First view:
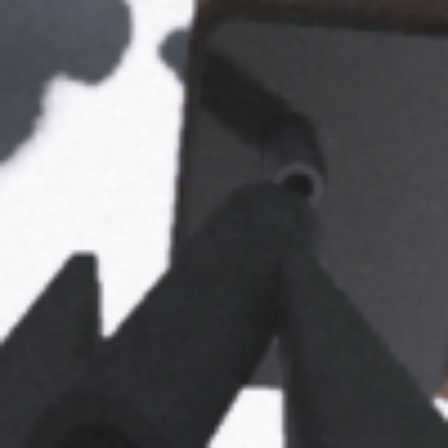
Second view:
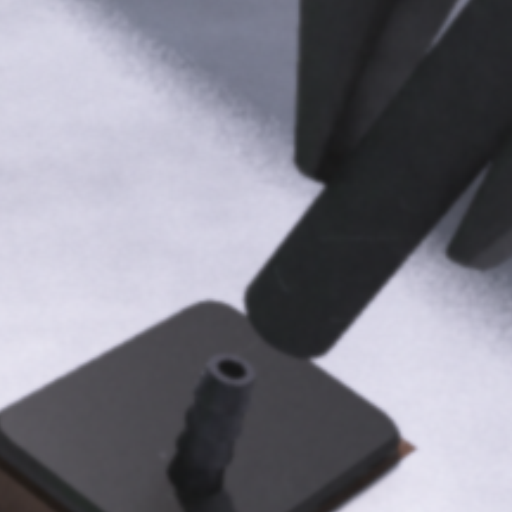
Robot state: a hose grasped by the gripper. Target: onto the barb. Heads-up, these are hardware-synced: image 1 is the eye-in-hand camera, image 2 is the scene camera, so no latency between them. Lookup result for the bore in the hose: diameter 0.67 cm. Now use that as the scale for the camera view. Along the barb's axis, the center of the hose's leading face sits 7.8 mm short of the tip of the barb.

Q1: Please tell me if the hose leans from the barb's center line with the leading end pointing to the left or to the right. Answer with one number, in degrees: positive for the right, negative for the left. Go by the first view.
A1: +16
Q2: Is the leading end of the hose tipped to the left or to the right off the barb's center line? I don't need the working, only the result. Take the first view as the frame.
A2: right
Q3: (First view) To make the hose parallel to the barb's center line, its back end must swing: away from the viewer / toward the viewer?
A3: away
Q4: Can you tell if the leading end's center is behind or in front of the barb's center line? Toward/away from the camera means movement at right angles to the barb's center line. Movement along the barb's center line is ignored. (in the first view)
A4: behind
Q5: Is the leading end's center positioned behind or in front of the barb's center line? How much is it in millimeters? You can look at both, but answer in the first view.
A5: 1.3 mm behind
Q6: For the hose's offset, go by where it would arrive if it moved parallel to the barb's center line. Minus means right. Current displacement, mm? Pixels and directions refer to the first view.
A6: 3.5 mm
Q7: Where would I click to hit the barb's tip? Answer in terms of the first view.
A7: (297, 187)
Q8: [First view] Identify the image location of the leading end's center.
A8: (267, 236)
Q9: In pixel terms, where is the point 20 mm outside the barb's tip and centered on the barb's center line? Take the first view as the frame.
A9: (314, 267)
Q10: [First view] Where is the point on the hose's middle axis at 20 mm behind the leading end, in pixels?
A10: (209, 317)
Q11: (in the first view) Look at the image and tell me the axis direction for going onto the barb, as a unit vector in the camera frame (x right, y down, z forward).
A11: [-0.02, -0.20, 0.98]
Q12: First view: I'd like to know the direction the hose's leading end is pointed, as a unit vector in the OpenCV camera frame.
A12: [0.26, -0.16, 0.95]
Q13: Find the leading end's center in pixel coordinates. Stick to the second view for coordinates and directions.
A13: (288, 318)
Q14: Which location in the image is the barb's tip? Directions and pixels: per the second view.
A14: (231, 369)
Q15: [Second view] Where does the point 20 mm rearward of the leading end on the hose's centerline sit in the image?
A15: (391, 191)
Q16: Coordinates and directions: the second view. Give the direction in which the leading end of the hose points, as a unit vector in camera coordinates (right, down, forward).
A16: [-0.45, 0.59, 0.67]
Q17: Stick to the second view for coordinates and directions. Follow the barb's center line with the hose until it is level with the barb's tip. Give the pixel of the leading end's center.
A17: (267, 377)
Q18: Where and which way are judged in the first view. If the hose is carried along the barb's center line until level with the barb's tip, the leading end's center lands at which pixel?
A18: (263, 206)
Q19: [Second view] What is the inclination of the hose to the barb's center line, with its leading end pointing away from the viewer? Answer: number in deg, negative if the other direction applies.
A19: +8
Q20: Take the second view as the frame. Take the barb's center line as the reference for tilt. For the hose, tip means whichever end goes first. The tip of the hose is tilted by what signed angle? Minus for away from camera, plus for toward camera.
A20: -8°
